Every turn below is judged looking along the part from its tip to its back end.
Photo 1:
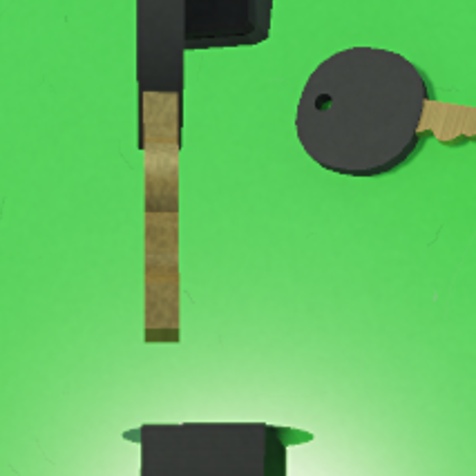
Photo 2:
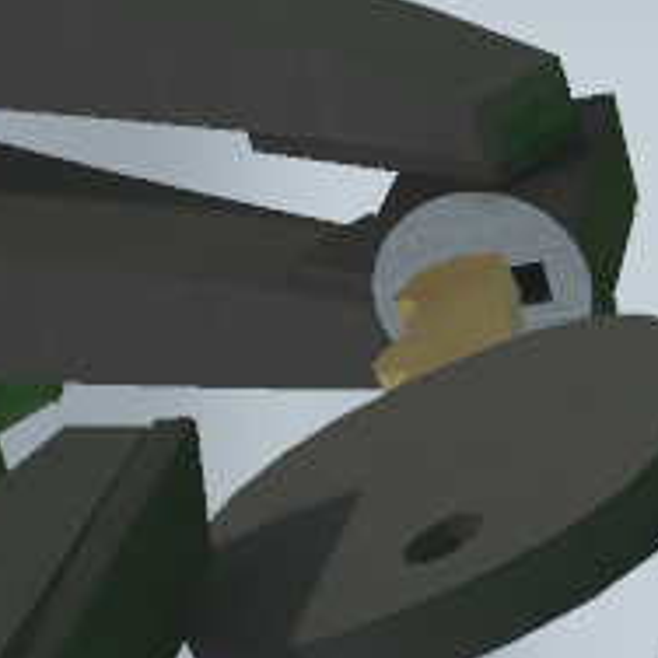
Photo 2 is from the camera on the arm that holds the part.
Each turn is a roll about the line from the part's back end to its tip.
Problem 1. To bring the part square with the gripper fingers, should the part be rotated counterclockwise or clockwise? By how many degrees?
22° counterclockwise

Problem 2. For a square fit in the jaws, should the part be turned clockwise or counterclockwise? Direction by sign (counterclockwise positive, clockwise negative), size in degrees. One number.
22
